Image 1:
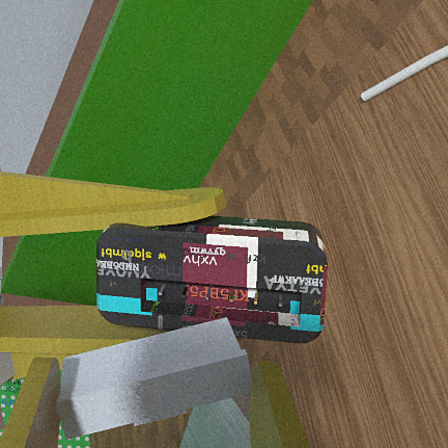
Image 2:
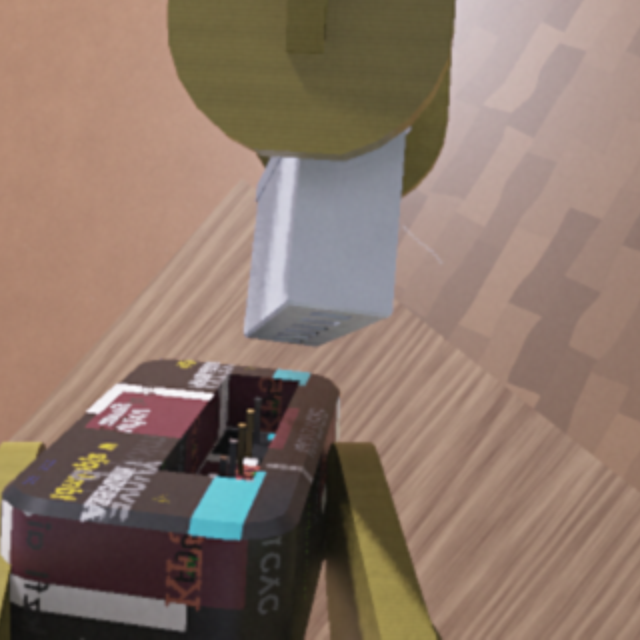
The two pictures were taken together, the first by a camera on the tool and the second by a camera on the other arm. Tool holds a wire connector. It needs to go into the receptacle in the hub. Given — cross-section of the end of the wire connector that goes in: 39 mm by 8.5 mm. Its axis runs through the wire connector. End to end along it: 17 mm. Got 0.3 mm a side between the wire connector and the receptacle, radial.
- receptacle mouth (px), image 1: [218, 302]
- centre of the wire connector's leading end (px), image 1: [149, 352]
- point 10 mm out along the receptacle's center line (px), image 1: [214, 320]
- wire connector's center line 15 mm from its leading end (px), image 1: [155, 390]
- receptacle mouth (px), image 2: [238, 418]
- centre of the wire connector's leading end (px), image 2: [305, 329]
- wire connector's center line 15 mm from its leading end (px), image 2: [319, 175]
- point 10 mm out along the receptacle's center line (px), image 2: [243, 326]
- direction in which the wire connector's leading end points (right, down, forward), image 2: [-0.12, 0.95, -0.28]
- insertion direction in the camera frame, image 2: [-0.05, 1.00, -0.01]
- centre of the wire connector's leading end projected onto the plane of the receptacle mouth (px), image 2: [298, 468]
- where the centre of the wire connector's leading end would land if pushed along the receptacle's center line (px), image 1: [160, 326]
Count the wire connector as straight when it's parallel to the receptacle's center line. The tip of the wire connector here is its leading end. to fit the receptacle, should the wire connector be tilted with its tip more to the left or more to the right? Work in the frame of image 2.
right
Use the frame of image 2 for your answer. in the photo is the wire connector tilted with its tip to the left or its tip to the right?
left
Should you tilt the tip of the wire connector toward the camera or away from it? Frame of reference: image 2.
away
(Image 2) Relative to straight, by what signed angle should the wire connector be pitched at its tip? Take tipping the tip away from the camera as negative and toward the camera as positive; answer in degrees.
-16°
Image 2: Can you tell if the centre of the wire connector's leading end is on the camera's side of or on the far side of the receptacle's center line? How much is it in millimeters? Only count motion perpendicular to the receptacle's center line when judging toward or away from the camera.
camera's side, 15.6 mm
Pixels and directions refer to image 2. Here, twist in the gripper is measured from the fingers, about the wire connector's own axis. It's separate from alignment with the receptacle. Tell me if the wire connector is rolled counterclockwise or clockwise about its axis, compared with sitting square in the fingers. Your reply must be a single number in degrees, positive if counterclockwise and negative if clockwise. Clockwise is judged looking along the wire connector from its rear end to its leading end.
13
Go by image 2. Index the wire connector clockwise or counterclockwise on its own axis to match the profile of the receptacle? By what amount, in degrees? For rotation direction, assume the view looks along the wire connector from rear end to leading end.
clockwise, 13 deg
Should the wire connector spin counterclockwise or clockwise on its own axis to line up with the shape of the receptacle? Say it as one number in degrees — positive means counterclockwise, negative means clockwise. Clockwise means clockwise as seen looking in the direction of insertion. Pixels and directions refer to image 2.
-13
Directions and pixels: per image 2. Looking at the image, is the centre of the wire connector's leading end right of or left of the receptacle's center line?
right
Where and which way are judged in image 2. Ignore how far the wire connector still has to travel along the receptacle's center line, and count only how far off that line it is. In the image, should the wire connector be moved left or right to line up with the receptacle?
Left
